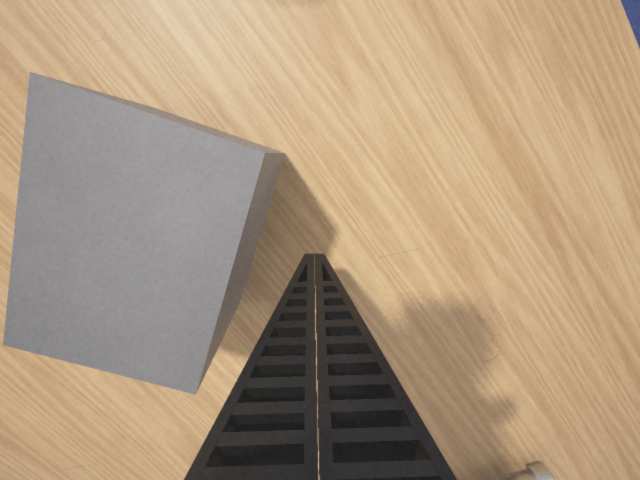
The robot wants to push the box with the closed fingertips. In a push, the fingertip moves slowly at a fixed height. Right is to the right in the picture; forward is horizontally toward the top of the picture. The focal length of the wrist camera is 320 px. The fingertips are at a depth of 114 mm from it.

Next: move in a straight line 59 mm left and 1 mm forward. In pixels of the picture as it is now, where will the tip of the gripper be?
(147, 270)

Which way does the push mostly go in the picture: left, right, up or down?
left

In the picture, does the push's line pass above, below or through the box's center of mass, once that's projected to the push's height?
Below it

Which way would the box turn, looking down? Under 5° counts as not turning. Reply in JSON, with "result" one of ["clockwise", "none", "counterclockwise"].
{"result": "clockwise"}
